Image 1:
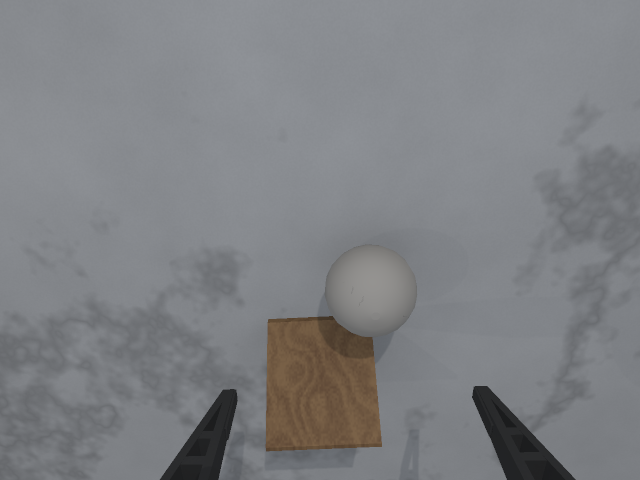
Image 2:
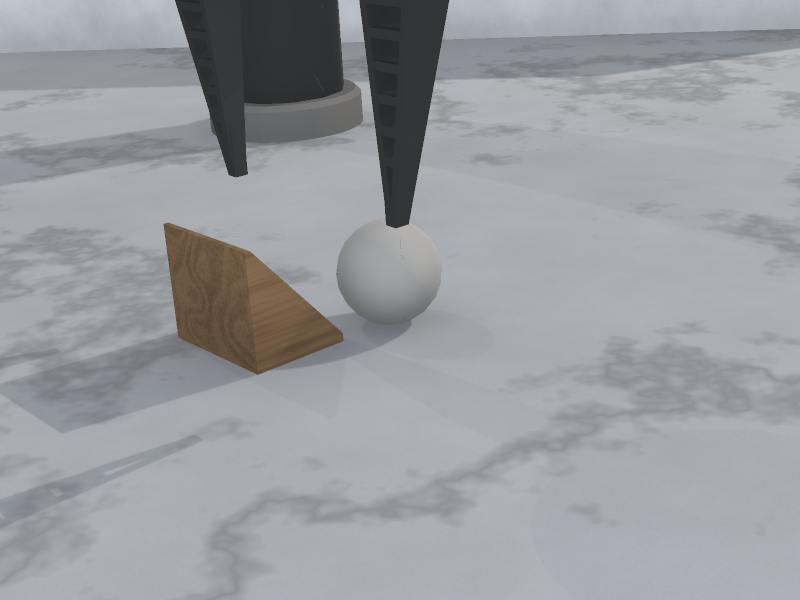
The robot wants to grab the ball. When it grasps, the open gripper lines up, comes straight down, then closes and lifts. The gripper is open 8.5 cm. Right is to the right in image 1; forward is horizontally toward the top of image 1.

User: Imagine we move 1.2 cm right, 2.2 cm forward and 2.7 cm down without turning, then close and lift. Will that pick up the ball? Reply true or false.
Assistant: true

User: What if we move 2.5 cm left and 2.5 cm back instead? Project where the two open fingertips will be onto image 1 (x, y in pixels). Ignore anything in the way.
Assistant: (176, 444) and (396, 441)

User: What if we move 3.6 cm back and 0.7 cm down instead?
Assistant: (246, 450) and (454, 447)

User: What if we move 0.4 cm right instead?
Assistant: (247, 394) and (483, 391)

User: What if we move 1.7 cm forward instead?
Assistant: (233, 357) and (479, 354)

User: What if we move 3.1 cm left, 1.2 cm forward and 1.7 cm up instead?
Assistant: (126, 404) and (397, 401)

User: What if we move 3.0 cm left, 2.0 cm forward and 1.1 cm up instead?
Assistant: (132, 371) and (398, 368)

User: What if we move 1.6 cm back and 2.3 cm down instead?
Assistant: (249, 383) and (449, 380)
